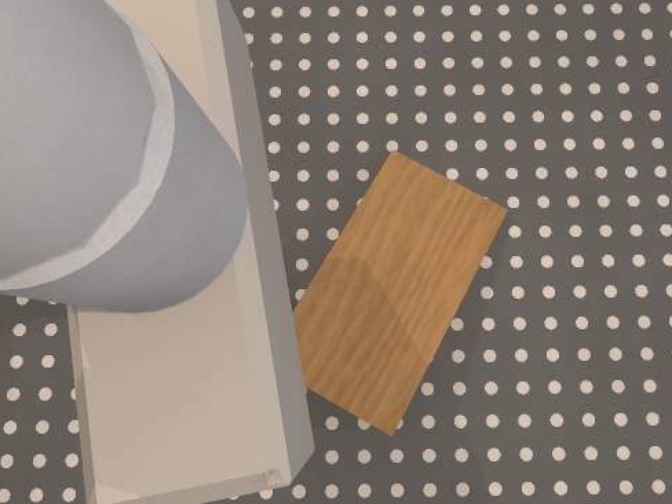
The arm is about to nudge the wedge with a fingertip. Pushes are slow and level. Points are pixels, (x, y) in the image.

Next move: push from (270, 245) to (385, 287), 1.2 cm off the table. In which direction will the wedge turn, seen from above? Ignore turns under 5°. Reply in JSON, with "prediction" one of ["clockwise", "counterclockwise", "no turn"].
{"prediction": "clockwise"}
